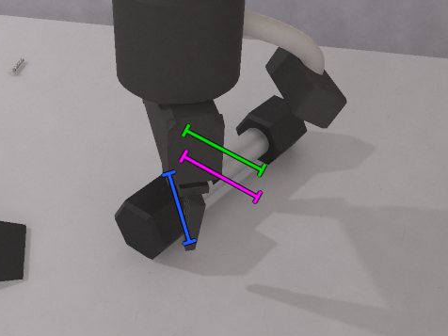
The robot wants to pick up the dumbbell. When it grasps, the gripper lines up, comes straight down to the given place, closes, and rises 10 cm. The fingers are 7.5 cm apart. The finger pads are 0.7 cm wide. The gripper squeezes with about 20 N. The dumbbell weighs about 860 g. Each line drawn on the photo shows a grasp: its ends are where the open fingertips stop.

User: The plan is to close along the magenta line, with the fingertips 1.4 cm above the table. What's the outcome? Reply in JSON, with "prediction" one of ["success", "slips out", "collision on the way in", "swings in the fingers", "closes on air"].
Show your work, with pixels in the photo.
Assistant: Open fingertips: (183, 156) and (257, 197)
Way in: clear.
The fingers overlap it by 1.9 cm from their tips.
Width at the pads: 2.3 cm
Once gripped, the pads press on it head-on.
Weight: about 860 g
Center of mass: (219, 169), 0.0 cm horizontally from the middle of where it's gripped
The pads can hold that.
Answer: {"prediction": "success"}
